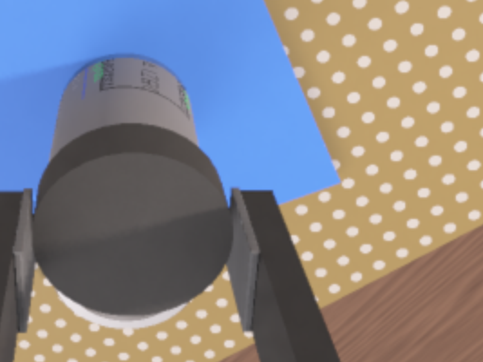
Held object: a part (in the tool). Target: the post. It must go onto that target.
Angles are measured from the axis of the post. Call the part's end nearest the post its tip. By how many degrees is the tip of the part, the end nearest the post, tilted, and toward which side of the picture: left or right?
2° to the left
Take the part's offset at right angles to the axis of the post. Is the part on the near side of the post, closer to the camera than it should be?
Yes
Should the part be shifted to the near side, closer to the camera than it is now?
No
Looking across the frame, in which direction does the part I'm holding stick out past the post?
To the right.
